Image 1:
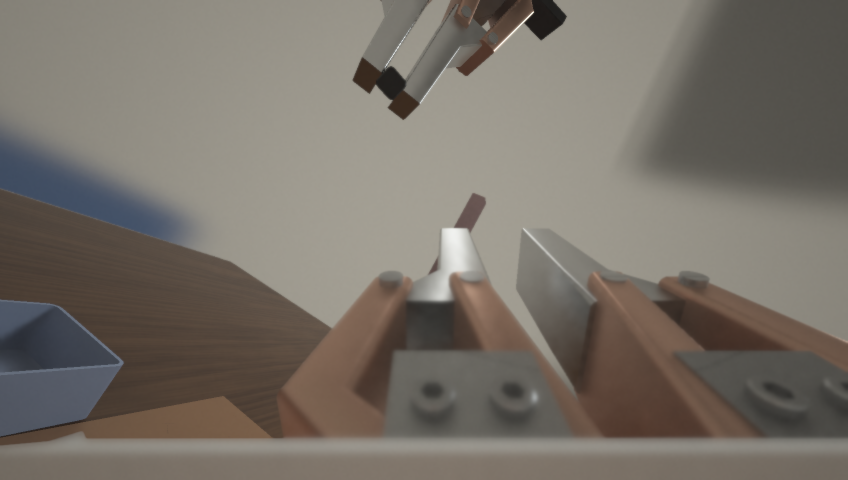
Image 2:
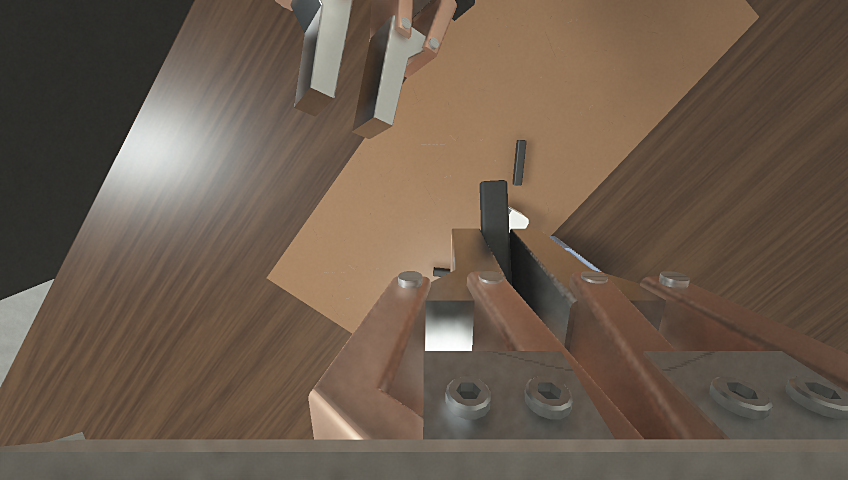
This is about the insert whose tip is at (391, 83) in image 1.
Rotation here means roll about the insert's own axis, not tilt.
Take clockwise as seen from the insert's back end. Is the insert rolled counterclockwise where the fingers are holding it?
yes

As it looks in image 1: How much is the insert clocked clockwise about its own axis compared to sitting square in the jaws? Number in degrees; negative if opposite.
+10

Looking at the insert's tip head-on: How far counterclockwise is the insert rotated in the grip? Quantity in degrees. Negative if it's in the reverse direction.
-10
